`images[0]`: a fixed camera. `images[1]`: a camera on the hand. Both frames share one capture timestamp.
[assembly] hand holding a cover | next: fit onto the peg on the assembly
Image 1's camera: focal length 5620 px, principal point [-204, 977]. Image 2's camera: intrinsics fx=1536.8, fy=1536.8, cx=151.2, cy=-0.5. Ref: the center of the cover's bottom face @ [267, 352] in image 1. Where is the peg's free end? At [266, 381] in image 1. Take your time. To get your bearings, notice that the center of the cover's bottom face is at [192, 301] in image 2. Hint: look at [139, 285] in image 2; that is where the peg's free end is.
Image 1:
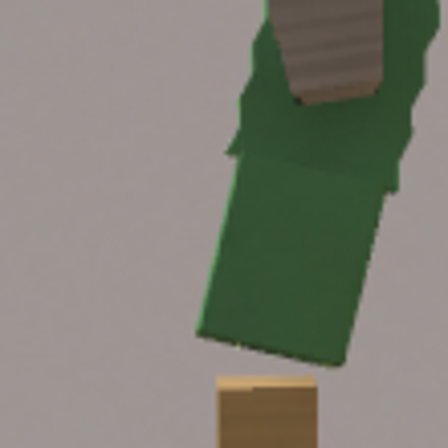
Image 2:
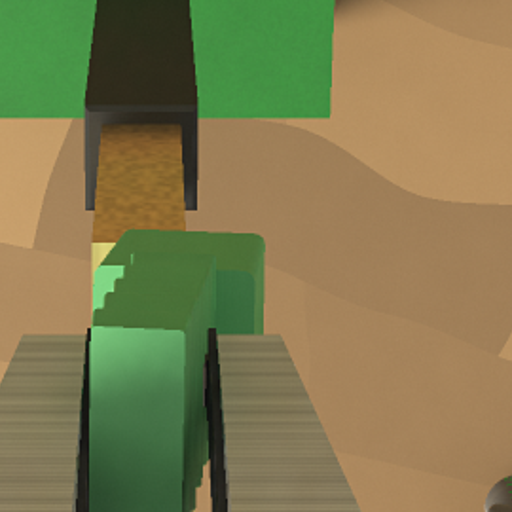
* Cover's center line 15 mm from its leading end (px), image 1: [307, 187]
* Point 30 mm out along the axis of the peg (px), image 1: [264, 46]
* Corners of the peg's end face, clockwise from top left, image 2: [91, 242], [186, 242], [185, 327], [92, 327]
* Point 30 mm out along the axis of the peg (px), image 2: [135, 469]
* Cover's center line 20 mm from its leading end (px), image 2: [167, 360]
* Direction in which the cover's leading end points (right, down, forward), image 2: [0.12, -0.04, 0.99]
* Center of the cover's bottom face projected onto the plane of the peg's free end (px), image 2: [191, 285]
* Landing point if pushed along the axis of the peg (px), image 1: [267, 388]
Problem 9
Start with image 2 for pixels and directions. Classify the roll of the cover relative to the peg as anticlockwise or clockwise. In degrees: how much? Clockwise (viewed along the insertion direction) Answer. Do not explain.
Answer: 0.0°
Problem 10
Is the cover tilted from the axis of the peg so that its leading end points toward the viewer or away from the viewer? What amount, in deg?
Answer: 14.4° away
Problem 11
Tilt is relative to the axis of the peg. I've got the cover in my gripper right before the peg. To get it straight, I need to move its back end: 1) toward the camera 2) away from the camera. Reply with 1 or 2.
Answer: 2
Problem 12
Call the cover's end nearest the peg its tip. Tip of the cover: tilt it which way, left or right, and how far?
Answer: 6.9° to the left
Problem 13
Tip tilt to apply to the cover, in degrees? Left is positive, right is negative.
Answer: +6.9°
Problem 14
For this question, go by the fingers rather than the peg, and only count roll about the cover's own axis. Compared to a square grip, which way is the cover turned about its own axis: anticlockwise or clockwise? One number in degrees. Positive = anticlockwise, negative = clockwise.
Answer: -0.9
